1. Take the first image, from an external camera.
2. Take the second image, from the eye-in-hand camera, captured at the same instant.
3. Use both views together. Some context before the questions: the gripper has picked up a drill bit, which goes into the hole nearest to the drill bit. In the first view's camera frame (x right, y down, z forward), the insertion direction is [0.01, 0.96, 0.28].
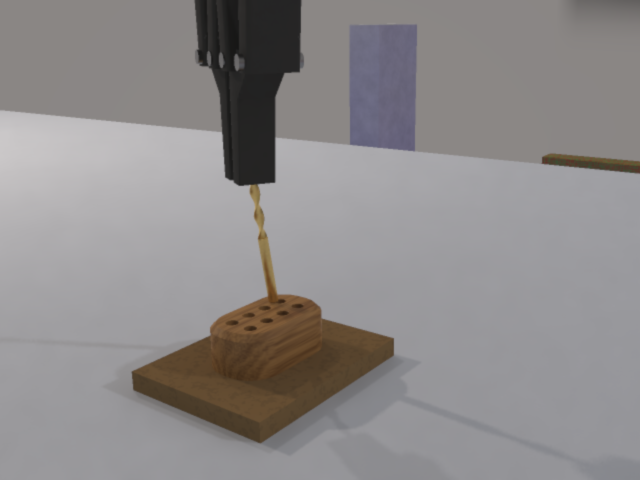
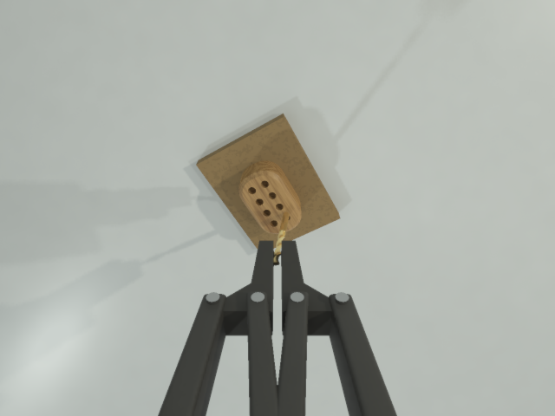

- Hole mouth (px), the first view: (279, 301)
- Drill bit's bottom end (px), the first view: (273, 301)
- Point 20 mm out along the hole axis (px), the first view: (278, 245)
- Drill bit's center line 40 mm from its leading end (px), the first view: (254, 192)
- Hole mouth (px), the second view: (286, 217)
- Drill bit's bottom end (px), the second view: (286, 214)
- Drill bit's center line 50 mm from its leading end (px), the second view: (276, 259)
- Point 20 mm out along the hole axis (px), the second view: (287, 238)
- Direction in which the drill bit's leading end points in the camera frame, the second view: [0.10, -0.36, 0.93]
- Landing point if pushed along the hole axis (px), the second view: (286, 214)
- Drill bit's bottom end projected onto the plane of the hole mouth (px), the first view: (273, 302)
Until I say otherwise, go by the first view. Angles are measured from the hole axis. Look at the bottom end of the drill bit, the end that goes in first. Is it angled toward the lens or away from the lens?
away
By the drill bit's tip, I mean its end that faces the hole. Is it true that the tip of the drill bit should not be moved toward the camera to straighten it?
No
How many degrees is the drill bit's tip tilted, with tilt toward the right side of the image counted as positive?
7°
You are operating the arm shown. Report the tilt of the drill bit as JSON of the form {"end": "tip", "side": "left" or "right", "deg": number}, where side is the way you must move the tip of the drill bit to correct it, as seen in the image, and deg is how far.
{"end": "tip", "side": "left", "deg": 7}
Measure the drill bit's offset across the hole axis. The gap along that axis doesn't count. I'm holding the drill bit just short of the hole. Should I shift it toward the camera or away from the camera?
I should shift it away from the camera.
